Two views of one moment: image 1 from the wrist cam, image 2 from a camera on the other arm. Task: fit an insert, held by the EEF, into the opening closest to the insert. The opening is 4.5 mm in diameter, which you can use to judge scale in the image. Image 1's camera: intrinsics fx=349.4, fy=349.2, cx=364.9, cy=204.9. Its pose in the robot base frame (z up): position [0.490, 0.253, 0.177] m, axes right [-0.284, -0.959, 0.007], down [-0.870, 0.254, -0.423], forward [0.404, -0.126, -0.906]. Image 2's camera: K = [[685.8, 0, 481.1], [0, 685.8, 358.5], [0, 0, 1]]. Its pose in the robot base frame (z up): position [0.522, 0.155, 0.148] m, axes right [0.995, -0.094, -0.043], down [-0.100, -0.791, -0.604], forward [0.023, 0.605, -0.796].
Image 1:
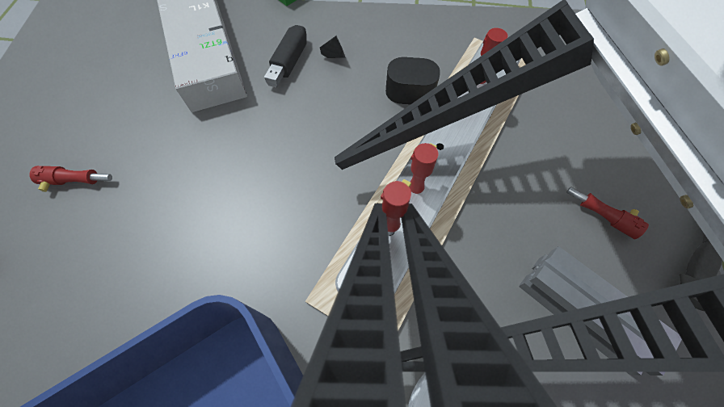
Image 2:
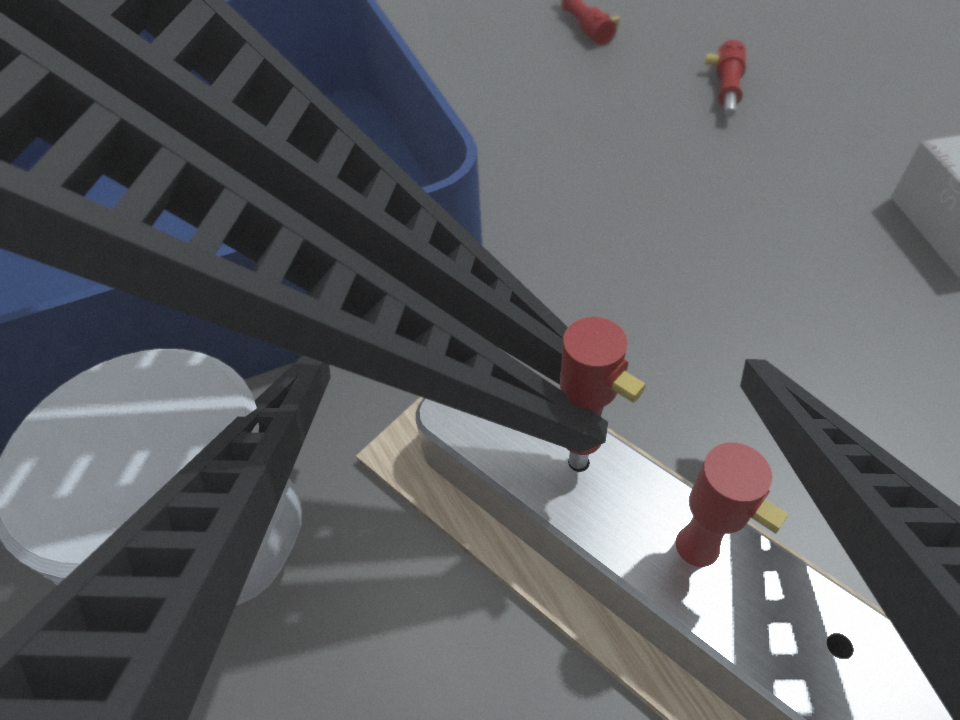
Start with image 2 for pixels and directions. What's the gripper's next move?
It's lined up and straight, so guide it straight in.
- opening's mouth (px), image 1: (390, 231)
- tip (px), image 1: (389, 231)
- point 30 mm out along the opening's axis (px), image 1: (395, 204)
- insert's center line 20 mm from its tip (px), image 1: (393, 214)
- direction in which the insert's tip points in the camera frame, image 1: [-0.01, 0.42, 0.91]
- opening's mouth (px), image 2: (578, 462)
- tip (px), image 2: (578, 460)
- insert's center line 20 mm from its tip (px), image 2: (585, 408)
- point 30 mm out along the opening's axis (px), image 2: (590, 379)
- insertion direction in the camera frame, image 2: [0.04, 0.60, 0.80]
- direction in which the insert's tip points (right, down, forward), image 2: [0.04, 0.60, 0.80]
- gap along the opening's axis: 0.4 mm
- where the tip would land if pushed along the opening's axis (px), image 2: (578, 461)
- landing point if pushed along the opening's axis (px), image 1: (389, 231)
